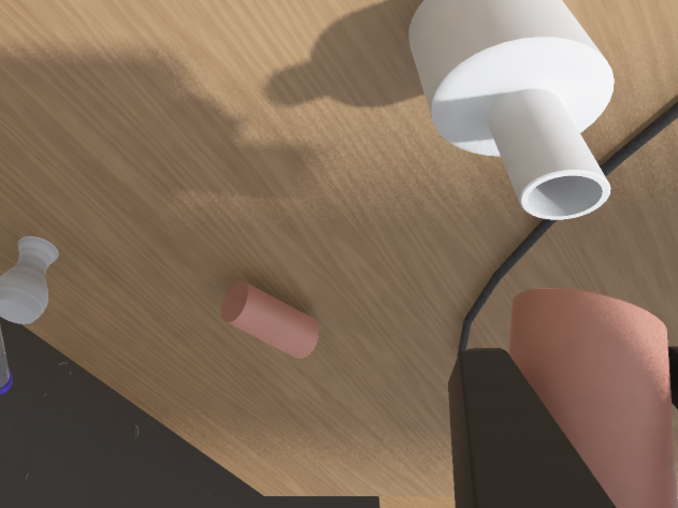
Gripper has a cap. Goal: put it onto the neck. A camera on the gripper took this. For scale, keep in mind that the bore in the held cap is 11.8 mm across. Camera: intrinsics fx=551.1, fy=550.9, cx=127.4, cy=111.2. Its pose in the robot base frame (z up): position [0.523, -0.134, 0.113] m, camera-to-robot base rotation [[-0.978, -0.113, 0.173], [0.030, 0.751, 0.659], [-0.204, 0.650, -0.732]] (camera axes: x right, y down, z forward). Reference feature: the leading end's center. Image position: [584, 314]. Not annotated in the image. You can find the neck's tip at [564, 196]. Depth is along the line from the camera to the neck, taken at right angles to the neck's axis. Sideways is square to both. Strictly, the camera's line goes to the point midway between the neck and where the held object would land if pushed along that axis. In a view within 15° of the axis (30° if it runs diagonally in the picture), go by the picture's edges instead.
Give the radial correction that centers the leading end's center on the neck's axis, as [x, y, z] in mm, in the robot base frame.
[-2.8, -2.5, 0.0]
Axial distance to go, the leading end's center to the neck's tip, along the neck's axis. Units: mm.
18.3 mm
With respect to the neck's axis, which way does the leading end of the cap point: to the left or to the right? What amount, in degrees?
20° right
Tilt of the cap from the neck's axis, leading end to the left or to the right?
right
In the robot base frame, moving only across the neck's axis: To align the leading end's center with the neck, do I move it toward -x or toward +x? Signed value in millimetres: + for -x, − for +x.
2.8
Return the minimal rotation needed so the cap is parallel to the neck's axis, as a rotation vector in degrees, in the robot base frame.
[15, -13, 0]
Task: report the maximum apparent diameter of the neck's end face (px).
92
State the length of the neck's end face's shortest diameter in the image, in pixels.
48
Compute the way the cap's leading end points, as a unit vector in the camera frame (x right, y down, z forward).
[0.40, -0.78, 0.48]
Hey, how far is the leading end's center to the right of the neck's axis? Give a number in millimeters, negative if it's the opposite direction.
-3.7
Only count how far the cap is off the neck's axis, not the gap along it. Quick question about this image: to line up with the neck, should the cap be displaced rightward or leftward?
It should be displaced rightward.
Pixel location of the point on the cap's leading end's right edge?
[666, 325]
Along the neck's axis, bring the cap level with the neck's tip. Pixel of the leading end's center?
[536, 204]
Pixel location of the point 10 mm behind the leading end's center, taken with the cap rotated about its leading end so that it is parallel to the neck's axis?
[619, 394]
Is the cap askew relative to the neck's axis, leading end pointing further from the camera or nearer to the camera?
nearer
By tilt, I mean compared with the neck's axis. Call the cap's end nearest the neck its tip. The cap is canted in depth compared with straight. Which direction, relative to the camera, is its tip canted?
Toward the camera
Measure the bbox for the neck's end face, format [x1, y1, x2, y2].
[520, 170, 611, 220]
